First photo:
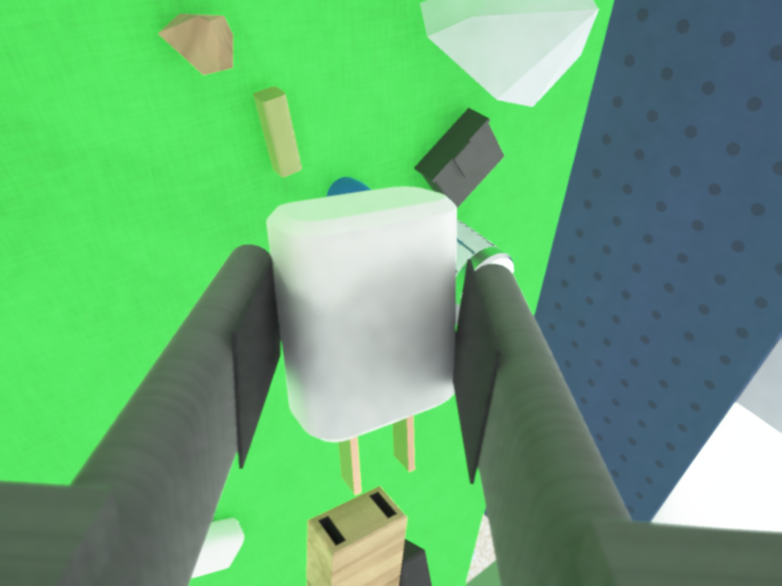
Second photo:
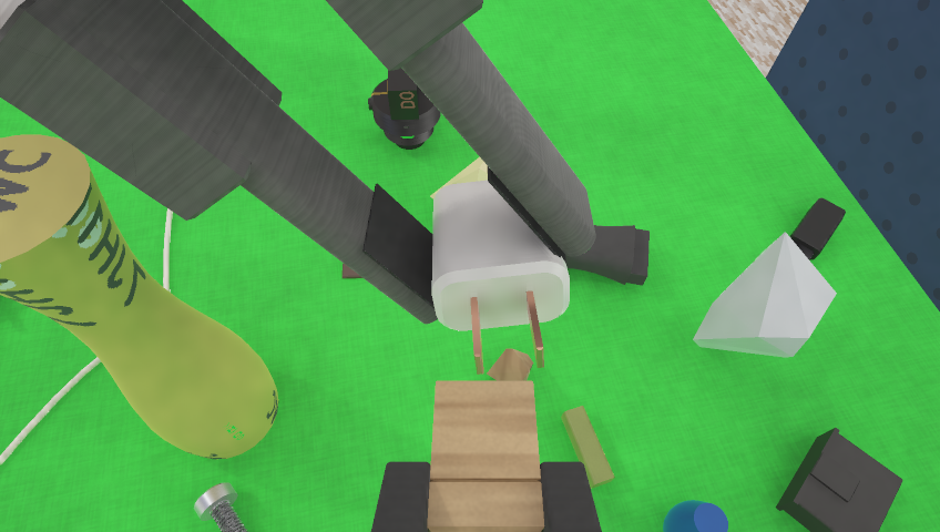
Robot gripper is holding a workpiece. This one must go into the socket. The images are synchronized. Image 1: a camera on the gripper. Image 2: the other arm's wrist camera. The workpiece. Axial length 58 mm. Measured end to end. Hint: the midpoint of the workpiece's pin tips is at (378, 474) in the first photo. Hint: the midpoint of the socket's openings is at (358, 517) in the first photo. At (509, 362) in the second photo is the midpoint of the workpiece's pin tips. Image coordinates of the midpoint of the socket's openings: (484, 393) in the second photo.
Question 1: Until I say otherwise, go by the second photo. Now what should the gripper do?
Swing the workpiece's rear end 3 degrees right and 7 degrees closer to the camera, pivoting on its tip. Roll it 6 degrees counterclockwise, as seen from its rear end. Shift the workpiece 5.3 mm left and 1.5 mm closer to the camera. Then guide it straight in.
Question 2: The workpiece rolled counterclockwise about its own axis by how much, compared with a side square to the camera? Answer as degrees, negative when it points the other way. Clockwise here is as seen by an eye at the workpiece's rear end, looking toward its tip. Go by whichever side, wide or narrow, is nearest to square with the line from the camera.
+1
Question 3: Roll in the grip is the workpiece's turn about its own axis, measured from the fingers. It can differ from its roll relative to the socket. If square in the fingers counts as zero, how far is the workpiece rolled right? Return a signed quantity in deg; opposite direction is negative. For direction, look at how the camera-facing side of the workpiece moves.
+30
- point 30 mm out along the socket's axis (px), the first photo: (366, 401)
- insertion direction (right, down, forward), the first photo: [-0.08, 0.90, 0.44]
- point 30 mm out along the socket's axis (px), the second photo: (483, 278)
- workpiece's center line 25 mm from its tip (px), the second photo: (499, 282)
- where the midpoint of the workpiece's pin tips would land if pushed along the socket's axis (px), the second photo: (511, 397)
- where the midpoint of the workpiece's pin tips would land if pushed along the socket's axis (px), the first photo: (375, 502)
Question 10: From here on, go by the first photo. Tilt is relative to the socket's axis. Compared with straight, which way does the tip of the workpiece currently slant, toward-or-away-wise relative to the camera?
Toward the camera
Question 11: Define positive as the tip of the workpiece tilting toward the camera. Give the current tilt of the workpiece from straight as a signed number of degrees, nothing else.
4
